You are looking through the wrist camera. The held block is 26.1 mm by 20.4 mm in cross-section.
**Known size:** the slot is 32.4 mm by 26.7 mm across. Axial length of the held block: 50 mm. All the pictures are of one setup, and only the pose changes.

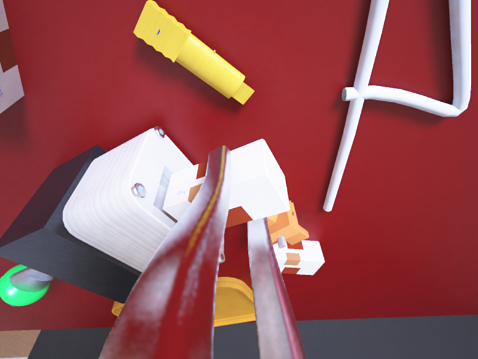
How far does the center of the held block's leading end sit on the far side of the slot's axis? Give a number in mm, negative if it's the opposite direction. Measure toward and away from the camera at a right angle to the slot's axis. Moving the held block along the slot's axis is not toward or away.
-4
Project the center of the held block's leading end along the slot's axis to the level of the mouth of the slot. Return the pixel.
(177, 208)
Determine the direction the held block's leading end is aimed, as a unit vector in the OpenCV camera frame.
[-0.89, 0.31, 0.35]

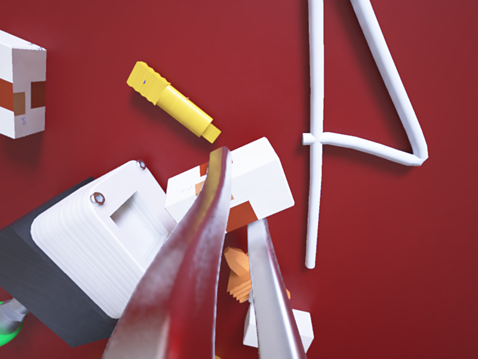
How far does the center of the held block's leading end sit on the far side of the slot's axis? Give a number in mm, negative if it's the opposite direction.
-11
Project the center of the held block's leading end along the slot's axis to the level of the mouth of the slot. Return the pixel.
(129, 234)
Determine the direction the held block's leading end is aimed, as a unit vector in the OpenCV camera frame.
[-0.92, 0.39, 0.08]

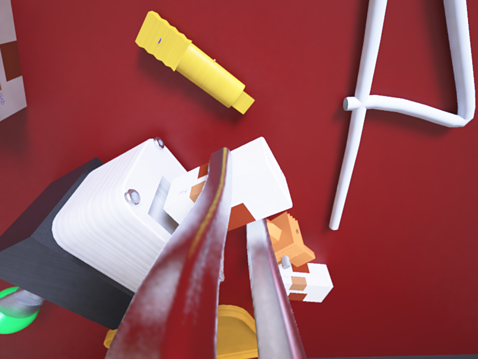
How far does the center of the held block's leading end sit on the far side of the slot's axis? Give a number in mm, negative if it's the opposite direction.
0
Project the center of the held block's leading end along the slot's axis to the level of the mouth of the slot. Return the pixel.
(177, 214)
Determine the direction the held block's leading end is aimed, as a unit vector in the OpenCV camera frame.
[-0.88, 0.39, 0.28]

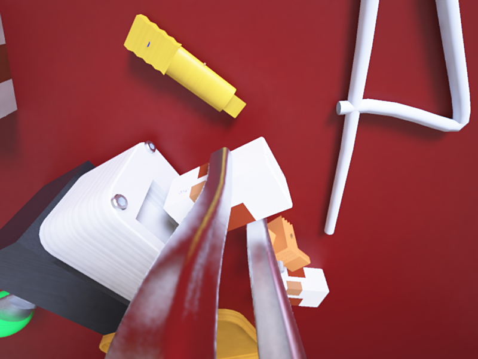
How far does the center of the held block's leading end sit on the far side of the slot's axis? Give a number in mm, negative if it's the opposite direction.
3
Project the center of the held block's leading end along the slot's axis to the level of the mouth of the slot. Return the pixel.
(170, 217)
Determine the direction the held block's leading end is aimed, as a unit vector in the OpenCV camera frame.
[-0.88, 0.39, 0.28]

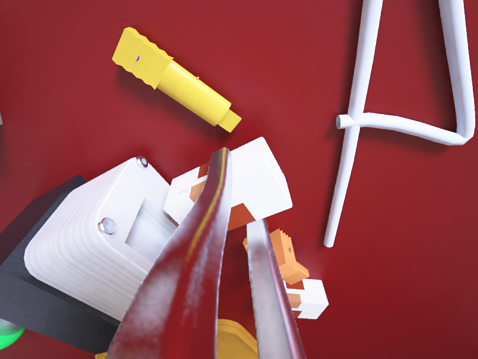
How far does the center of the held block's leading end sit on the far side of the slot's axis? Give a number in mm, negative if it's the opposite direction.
9
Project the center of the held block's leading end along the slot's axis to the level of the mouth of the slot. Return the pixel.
(164, 219)
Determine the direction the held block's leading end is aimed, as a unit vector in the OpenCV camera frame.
[-0.88, 0.39, 0.28]

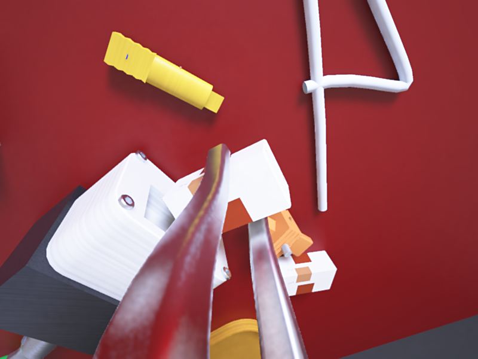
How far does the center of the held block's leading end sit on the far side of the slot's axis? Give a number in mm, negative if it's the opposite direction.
-1
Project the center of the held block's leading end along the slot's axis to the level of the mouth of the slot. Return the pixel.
(172, 219)
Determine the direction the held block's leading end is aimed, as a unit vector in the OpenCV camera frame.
[-0.88, 0.39, 0.28]

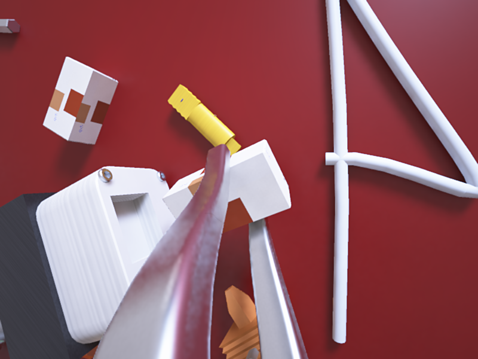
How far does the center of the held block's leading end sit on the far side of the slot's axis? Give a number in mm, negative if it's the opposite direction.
3
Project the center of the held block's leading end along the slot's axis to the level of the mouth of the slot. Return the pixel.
(147, 227)
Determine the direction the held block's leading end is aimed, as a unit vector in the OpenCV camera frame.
[-0.88, 0.39, 0.28]

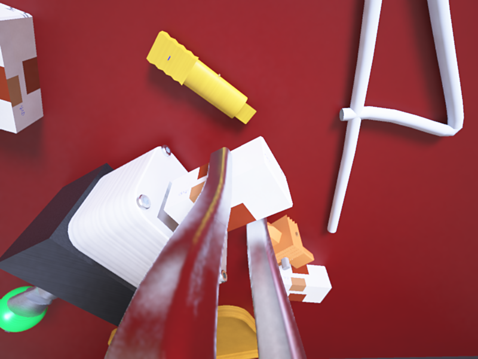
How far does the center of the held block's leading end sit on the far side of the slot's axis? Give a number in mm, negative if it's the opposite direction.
-7
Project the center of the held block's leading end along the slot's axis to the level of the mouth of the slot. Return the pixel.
(174, 216)
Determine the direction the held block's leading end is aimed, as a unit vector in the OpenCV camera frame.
[-0.87, 0.40, 0.30]
